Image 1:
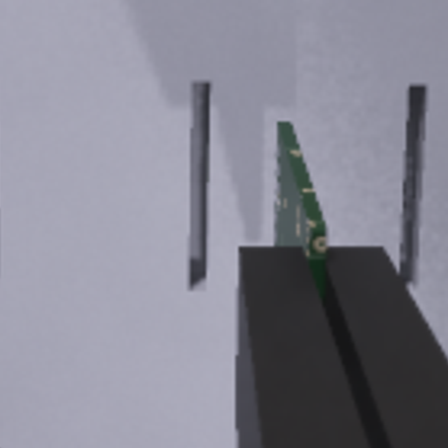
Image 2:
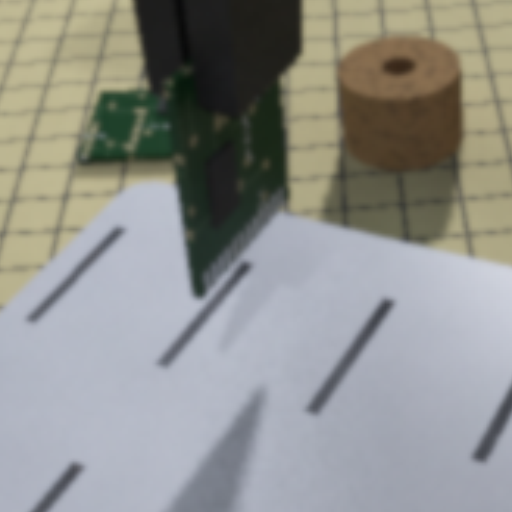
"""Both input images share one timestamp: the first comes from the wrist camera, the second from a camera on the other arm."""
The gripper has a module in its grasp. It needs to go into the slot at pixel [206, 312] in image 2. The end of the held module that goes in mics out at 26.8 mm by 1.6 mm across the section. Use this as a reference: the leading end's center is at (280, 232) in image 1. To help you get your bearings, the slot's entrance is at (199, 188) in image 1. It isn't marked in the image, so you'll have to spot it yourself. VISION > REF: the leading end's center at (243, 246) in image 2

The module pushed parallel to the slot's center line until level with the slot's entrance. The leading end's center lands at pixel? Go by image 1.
(274, 187)
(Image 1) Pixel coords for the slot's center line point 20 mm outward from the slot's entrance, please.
(200, 245)
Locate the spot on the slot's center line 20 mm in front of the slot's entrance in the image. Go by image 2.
(187, 212)
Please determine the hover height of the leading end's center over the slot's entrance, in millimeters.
15.9 mm
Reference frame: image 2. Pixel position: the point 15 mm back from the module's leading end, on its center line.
(234, 165)
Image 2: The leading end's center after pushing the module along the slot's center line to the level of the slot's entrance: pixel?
(256, 326)
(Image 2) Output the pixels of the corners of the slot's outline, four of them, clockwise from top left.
(242, 260), (254, 264), (167, 368), (155, 364)
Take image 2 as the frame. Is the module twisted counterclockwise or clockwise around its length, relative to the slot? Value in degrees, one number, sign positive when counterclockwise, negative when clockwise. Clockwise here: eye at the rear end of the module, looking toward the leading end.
0
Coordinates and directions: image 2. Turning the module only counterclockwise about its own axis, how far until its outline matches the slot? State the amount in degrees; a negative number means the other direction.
0
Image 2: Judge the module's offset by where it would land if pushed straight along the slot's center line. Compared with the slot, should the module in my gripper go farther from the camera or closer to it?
It should go farther from the camera.
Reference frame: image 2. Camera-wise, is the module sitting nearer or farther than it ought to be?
nearer
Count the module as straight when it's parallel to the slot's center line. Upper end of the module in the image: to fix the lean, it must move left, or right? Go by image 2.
left
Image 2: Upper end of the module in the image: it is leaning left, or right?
right
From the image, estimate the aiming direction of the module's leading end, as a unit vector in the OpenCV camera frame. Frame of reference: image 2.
[-0.02, 0.87, 0.50]
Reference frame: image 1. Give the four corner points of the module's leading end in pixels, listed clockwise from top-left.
(276, 121), (291, 121), (284, 339), (270, 339)
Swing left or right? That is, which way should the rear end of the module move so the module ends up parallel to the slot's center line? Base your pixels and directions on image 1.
left
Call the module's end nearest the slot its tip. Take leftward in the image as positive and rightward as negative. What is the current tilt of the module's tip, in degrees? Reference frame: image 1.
2°
